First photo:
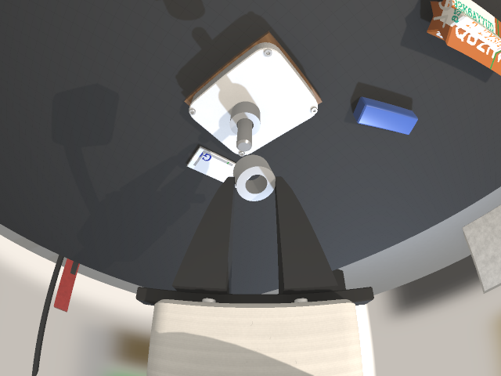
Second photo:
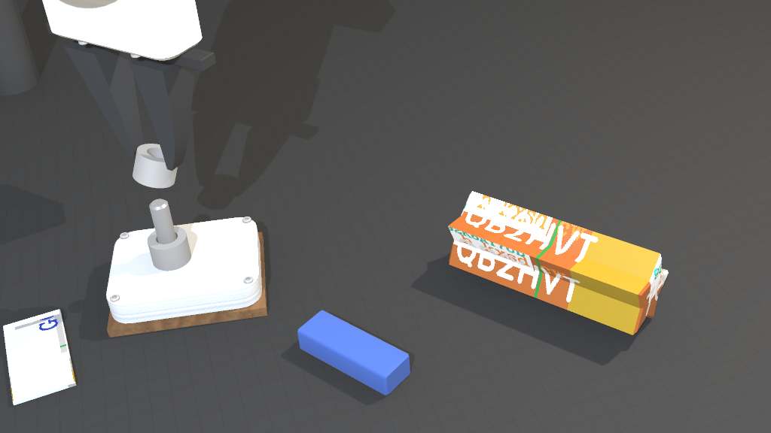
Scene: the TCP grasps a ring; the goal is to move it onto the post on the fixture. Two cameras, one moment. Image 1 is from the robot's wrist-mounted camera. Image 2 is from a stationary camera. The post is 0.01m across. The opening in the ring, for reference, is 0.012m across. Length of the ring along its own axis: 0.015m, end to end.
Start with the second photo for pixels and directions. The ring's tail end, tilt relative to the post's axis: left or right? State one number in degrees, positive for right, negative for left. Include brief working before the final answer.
Leading end at (153, 178)
10 mm back along its center line: (156, 161)
If it were straight, that would be at (149, 162)
The difference has a component of 7.3 px right
At about 1.99 px/mm, that's 7.3 / 1.99 = 3.7 mm
Its tail end leans asin(3.7 / 10) = 22° that way, so its leading end points left
Final answer: 22
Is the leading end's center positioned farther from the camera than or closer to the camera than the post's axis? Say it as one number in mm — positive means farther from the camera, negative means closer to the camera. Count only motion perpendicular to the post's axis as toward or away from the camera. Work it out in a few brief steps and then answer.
The second photo: leading end at (153, 178), post at (158, 202)
The first photo: leading end at (251, 171), post at (244, 146)
Let g be the gap along the axis, d the offset away from the second photo's camera, and s the offset to the right in the second photo
s ≈ 0.8 mm
In the second photo it looks 12.7 mm out along the axis: 0.84 g + 0.54 d = 12.7
In the first photo it looks 14.1 mm out along the axis: 0.66 g - 0.44 d - 0.61 s = 14.1
Solving: g = 18.5 mm, d = -5.3 mm
Final answer: -5.3
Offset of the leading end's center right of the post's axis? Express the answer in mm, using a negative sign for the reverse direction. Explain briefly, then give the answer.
Leading end at (153, 178), post at (158, 202)
Gap along the axis ≈ 18.6 mm
Pushed straight on, it lands at (160, 207)
Its miss has a component of 1.5 px right
Scale that way ≈ 1.92 px/mm
Offset = 1.5 / 1.92 = 0.8 mm
Final answer: 0.8
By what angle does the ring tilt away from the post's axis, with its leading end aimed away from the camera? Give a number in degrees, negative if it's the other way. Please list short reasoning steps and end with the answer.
Leading end at (153, 178)
10 mm back along its center line: (156, 161)
If it were straight, that would be at (149, 162)
The difference has a component of 0.5 px farther from the camera
At about 0.98 px/mm, that's 0.5 / 0.98 = 0.5 mm
Its tail end leans asin(0.5 / 10) = 3° that way, so its leading end points closer to the camera
Final answer: -3
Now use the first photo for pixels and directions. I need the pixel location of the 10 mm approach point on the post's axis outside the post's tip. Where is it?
(243, 157)
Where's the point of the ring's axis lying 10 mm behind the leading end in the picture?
(254, 179)
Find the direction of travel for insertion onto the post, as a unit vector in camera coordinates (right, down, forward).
[0.00, -0.77, 0.63]
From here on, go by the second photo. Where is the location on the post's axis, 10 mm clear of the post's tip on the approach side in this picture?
(154, 187)
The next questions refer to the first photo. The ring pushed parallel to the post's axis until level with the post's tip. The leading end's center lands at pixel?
(251, 150)
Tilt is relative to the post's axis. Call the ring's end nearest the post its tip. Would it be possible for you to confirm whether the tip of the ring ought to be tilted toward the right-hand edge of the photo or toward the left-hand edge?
It ought to be tilted toward the right-hand edge.
